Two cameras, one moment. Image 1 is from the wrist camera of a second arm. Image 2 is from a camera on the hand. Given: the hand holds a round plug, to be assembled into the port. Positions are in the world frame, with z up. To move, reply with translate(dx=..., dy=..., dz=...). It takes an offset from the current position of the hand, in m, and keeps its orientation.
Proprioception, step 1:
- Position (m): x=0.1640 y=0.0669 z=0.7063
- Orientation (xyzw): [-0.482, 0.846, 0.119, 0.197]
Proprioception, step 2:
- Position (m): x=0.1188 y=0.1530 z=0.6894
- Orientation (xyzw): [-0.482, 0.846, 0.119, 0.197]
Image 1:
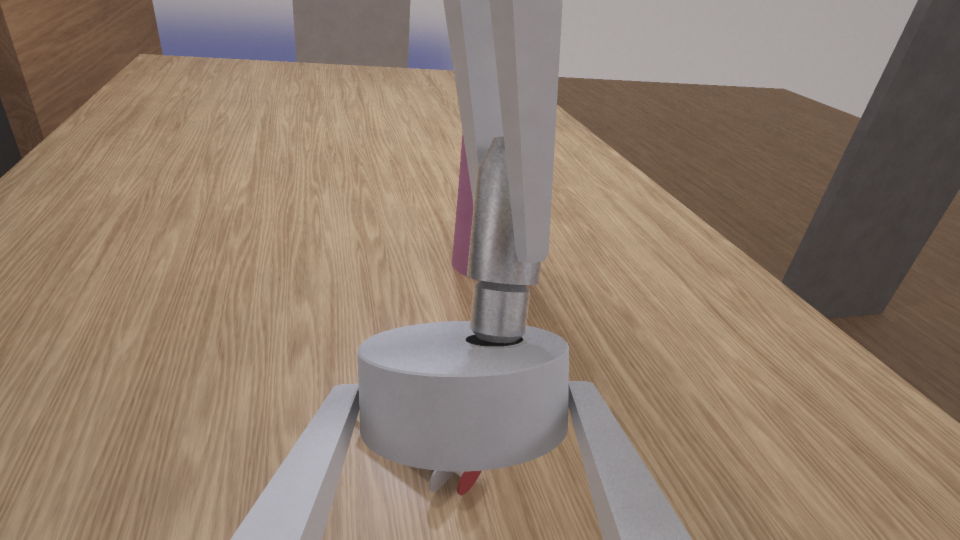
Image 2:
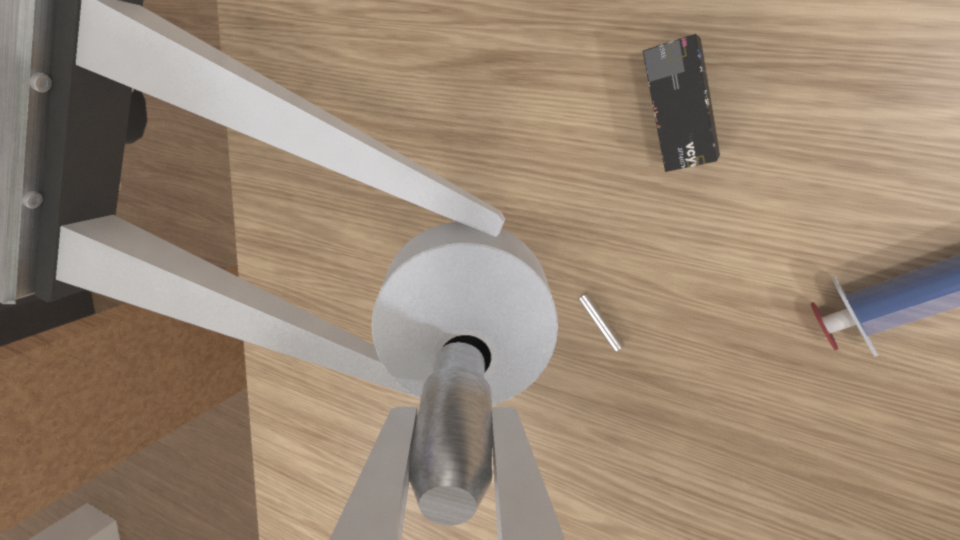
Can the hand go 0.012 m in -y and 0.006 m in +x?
translate(dx=0.0060, dy=-0.0120, dz=0.0000)
